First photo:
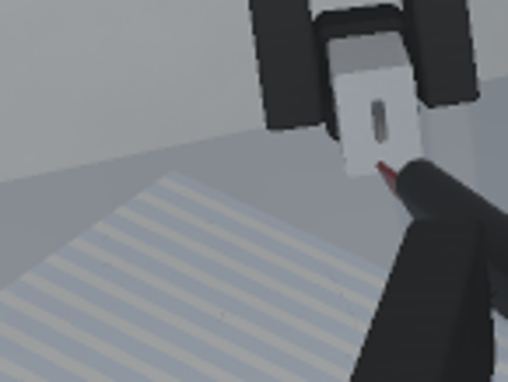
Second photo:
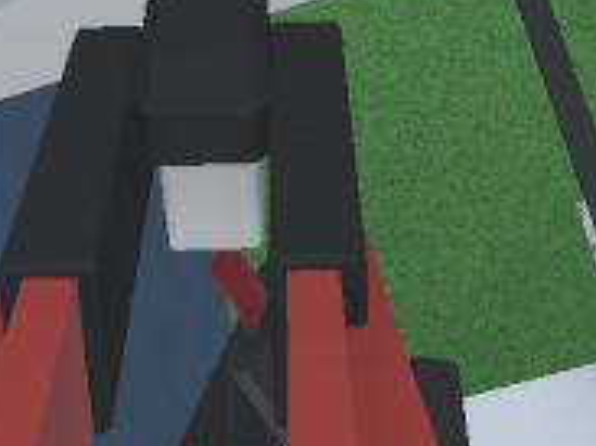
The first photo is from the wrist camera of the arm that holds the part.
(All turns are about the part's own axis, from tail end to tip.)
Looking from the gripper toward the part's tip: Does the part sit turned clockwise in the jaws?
no
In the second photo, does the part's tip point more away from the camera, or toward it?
toward
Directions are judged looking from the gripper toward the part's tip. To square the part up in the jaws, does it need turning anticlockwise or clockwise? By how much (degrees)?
clockwise, 22 deg
